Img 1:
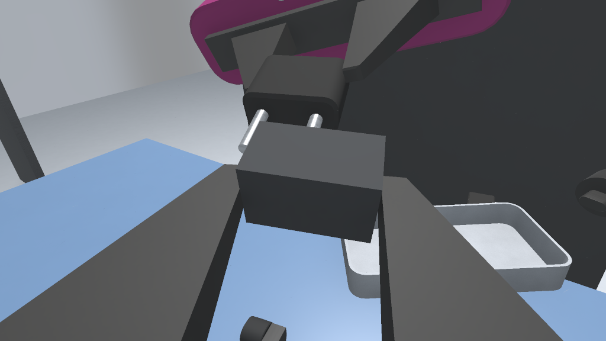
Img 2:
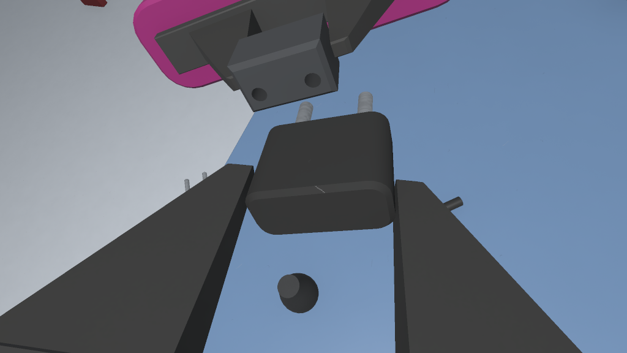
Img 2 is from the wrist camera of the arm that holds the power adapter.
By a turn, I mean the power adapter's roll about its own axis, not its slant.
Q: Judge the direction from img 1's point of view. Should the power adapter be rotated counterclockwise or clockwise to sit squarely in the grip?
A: Counterclockwise
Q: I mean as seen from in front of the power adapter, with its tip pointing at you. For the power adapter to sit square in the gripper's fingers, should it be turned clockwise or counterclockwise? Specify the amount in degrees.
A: 16° counterclockwise
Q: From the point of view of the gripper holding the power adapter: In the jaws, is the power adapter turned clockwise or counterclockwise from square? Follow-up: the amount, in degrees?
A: 16° counterclockwise
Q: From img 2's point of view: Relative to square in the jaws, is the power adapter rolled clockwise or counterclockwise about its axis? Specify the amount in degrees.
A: 16° counterclockwise
